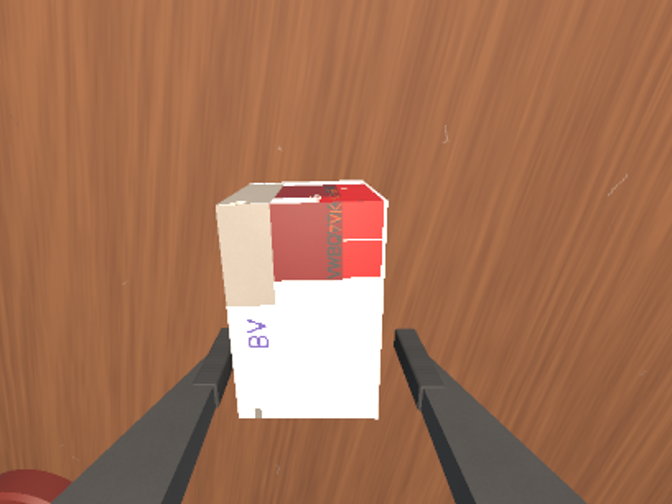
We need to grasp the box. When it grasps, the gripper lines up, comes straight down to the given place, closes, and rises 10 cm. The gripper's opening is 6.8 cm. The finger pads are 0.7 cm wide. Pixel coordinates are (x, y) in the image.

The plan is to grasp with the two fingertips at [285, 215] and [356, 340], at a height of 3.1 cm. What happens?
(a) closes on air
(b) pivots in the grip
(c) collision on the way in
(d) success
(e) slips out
c
